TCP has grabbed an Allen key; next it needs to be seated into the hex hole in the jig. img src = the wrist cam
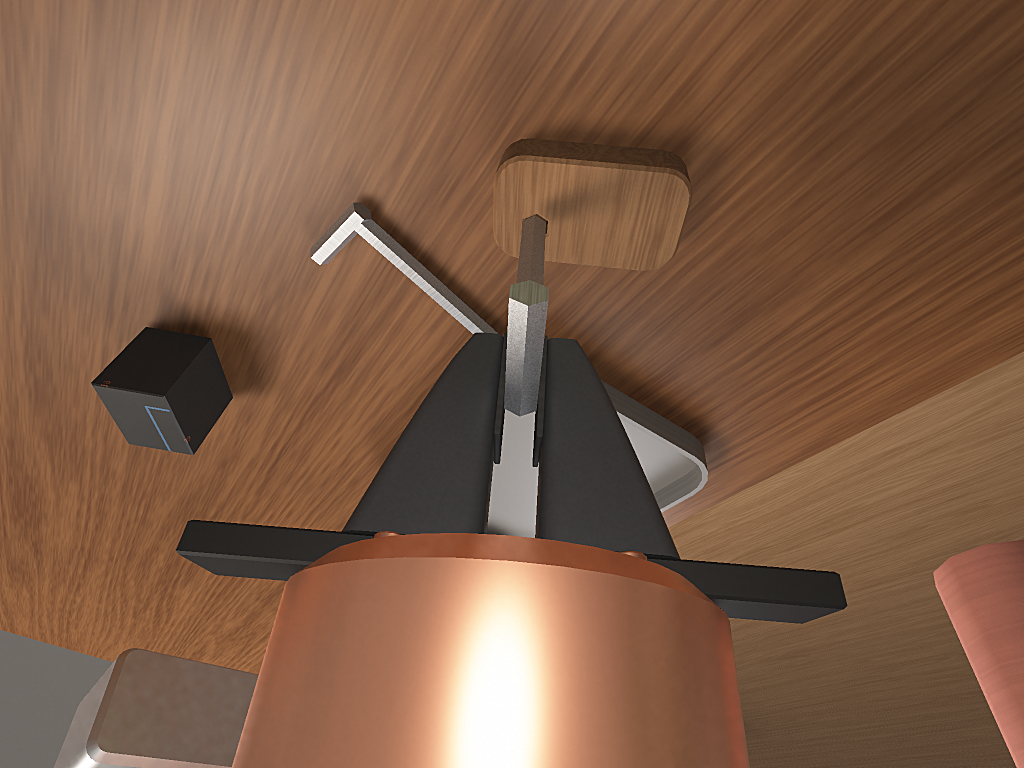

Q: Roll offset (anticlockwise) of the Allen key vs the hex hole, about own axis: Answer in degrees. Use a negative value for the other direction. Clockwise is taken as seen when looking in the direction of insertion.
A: 0.0
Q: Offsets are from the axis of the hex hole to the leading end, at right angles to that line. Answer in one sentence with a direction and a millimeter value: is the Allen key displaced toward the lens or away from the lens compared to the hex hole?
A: It is displaced 4 mm toward the lens.
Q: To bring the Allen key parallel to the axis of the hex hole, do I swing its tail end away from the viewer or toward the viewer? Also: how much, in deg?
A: Away, 0.5 deg
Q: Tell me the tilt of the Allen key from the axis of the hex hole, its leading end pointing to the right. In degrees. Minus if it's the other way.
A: -3.1
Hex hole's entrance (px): (535, 227)
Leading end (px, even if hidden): (534, 226)
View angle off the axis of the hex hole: 28.4 deg
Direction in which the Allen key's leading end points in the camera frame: [0.07, -0.70, 0.71]
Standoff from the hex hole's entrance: 7 mm
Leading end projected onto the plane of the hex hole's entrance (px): (536, 215)
